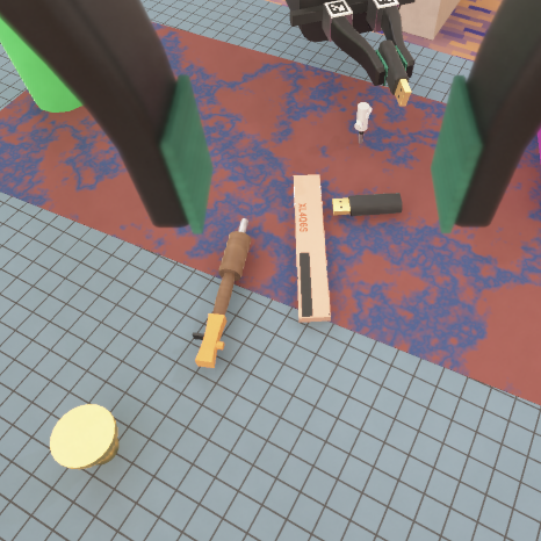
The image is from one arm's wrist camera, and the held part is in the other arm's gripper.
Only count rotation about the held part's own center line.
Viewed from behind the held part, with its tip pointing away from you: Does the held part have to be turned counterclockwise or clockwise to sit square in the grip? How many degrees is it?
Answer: clockwise, 9°
